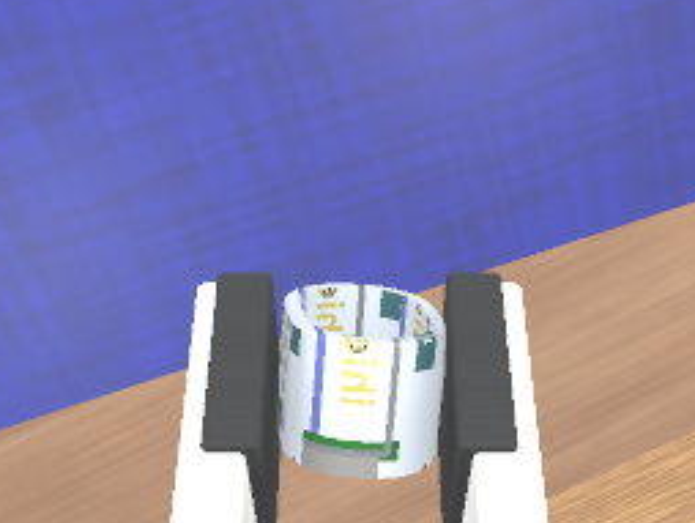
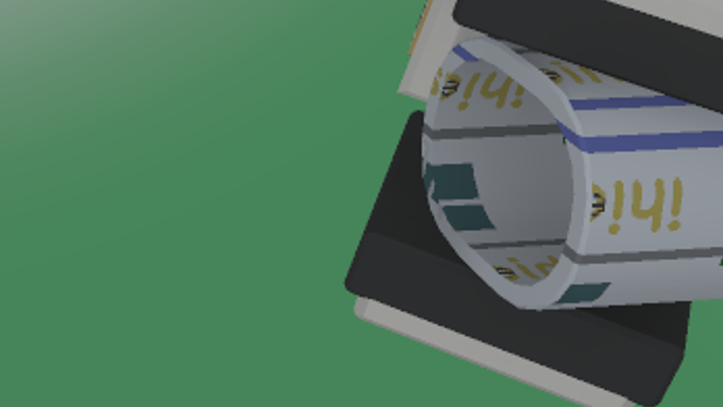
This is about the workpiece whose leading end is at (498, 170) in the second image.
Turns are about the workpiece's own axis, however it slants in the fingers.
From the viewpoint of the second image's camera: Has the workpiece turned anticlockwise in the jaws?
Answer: yes
